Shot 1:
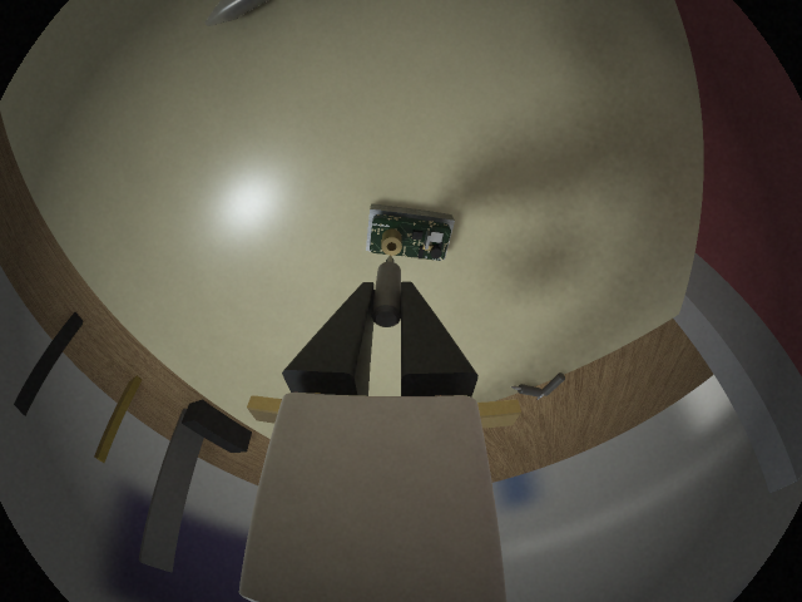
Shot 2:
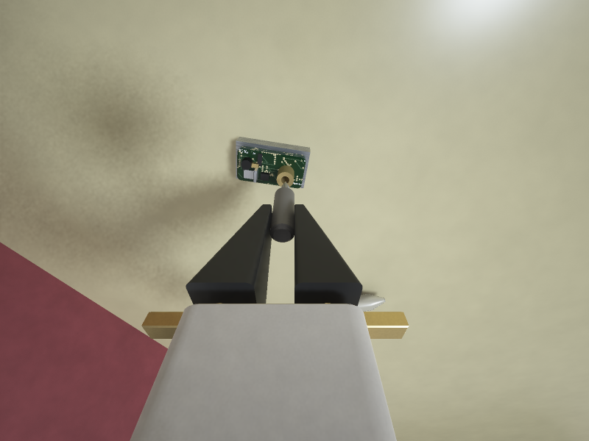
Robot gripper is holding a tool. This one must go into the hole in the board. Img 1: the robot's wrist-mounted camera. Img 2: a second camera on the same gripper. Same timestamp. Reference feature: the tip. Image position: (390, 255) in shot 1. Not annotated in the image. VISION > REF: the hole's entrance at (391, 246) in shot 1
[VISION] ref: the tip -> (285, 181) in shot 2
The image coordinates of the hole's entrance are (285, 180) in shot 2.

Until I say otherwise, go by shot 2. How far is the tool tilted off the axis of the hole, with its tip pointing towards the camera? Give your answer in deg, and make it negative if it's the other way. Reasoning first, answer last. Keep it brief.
If it were straight, the tool would be seen about 26° from end-on
It's seen about 28° from end-on
Its tail end leans 28 - 26 = 2° farther from the camera, so its tip points closer to the camera
So: 2
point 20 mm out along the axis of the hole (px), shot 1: (391, 262)
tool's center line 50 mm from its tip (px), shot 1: (387, 304)
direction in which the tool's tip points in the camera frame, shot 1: [0.00, -0.60, 0.80]
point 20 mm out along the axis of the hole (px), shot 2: (283, 192)
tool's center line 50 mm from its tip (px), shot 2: (282, 223)
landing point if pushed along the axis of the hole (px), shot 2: (286, 177)
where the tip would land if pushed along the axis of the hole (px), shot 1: (390, 249)
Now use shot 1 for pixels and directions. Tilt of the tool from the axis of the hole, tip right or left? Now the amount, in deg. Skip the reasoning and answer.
right, 2 deg
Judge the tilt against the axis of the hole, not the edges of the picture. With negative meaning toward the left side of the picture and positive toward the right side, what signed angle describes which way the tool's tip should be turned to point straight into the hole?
-2°
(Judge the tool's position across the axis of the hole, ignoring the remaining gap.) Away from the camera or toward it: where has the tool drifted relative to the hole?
Away from it
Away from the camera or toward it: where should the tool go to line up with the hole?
Toward it
